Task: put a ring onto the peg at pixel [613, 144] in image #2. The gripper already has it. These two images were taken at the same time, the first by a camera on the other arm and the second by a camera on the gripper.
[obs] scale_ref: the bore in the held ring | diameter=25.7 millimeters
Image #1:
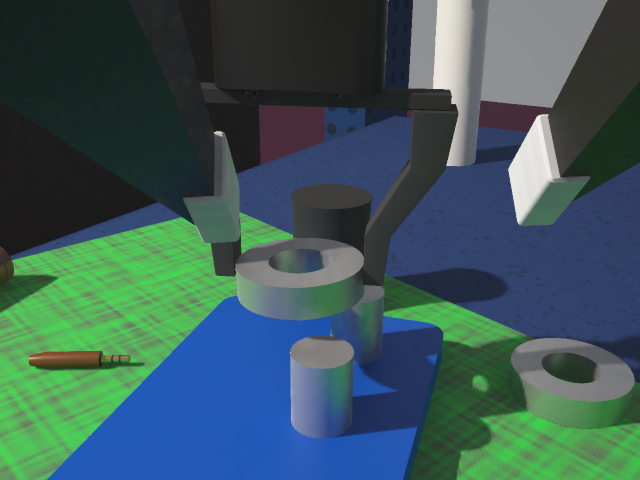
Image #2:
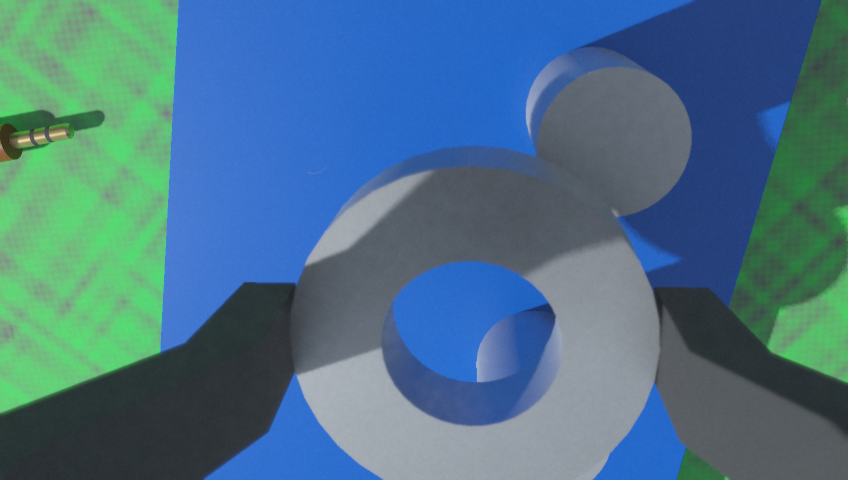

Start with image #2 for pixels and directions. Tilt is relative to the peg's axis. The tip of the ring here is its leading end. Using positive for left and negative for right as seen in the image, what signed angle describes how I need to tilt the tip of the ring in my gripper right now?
2°

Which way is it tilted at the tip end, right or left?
right

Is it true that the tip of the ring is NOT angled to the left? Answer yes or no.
yes

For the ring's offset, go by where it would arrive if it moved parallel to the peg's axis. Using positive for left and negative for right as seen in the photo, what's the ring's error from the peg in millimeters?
+27 mm

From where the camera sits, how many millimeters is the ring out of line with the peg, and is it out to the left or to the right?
27 mm, to the left

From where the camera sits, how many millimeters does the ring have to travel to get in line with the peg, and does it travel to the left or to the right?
27 mm, to the right

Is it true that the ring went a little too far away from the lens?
Yes
